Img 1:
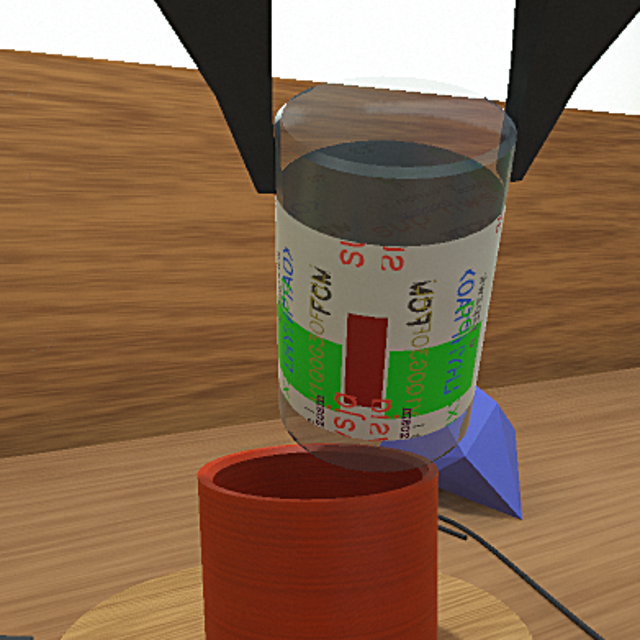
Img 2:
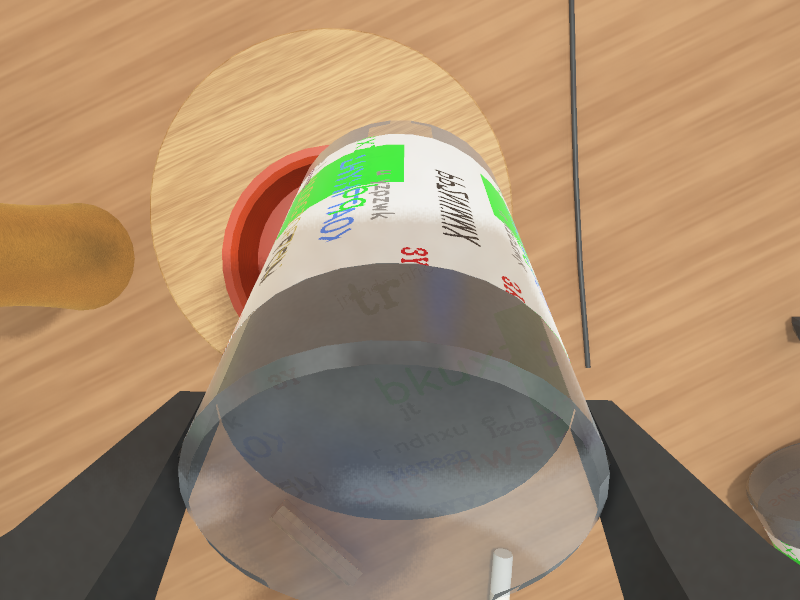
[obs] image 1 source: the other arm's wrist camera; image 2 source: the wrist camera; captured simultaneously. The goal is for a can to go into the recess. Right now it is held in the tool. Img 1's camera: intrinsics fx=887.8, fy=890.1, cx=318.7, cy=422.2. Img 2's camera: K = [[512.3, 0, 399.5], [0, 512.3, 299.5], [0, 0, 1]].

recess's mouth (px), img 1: (317, 468)
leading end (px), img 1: (374, 410)
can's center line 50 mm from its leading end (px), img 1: (383, 283)
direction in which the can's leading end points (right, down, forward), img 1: [-0.01, 0.76, 0.65]
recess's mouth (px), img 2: (336, 260)
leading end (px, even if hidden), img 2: (399, 223)
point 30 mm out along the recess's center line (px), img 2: (326, 259)
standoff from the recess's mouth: 16.4 mm
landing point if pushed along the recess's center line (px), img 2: (398, 227)
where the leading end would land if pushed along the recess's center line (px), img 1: (374, 457)

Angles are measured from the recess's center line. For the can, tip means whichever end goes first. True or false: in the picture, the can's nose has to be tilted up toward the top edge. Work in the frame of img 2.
False

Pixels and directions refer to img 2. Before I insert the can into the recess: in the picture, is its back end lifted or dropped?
Dropped

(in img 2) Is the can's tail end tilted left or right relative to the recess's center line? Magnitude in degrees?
left, 2°

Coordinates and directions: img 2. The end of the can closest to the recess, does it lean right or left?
It leans right.

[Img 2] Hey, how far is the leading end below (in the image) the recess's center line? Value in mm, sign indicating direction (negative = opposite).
-11.3

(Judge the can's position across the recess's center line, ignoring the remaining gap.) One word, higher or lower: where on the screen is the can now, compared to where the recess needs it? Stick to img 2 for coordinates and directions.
higher

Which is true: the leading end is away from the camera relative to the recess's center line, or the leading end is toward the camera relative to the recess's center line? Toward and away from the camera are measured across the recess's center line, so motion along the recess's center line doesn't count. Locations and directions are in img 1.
away

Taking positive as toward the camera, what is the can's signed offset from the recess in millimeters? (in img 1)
-14.7 mm
